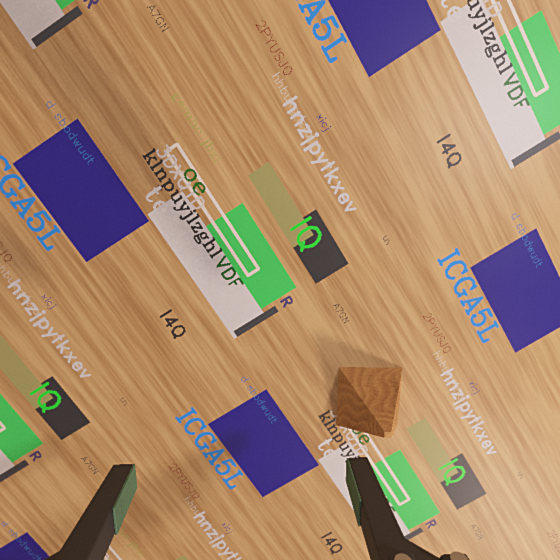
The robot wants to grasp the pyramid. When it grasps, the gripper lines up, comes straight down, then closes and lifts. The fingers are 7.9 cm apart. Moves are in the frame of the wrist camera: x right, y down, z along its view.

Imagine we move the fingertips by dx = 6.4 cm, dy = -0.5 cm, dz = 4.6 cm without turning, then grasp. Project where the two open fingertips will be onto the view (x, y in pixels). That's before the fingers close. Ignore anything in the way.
(302, 420) and (462, 416)

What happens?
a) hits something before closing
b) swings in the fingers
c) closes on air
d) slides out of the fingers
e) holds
e

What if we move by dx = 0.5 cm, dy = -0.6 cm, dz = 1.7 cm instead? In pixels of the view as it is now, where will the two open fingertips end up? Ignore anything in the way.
(163, 442) and (352, 437)

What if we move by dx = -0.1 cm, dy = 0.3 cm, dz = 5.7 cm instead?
(173, 428) and (327, 424)
